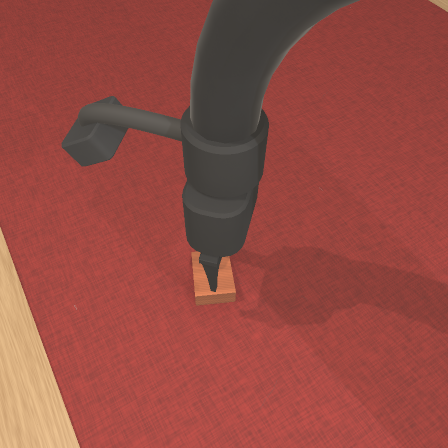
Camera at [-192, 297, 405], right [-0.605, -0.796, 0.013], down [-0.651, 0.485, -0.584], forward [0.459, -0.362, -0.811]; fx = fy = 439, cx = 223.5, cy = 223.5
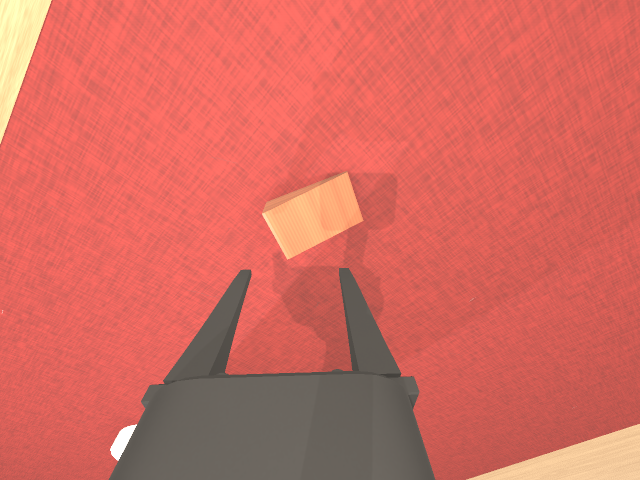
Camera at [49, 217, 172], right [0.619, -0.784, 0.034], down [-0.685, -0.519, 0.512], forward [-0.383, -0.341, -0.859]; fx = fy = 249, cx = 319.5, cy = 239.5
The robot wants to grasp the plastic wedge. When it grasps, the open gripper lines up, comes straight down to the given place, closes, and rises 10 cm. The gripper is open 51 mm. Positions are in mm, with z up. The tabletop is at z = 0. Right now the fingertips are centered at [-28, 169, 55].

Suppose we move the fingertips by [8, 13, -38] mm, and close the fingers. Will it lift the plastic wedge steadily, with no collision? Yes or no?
No

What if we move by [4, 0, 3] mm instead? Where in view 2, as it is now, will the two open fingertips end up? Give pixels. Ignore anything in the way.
[253, 271] and [343, 269]

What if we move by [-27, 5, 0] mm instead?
[220, 296] and [303, 294]
